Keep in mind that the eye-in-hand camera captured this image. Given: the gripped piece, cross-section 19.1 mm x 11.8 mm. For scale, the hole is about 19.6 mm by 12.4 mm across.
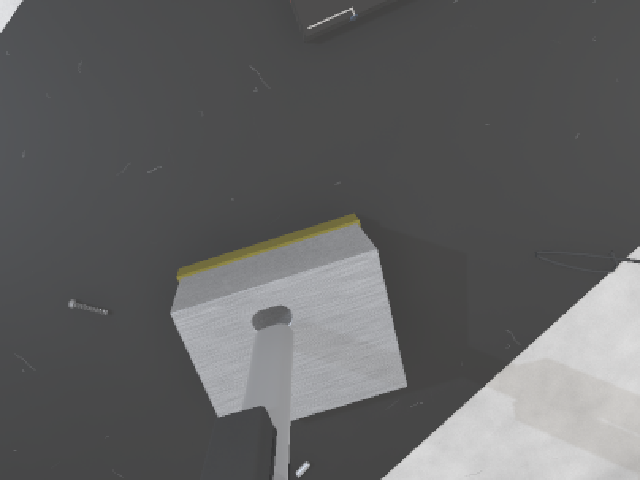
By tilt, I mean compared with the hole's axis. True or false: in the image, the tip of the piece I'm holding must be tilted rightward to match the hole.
False
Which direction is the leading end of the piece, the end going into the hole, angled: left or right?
right
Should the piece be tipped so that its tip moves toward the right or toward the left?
Its tip should move toward the left.
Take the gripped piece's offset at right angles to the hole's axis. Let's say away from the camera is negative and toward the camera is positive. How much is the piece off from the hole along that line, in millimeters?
-4 mm
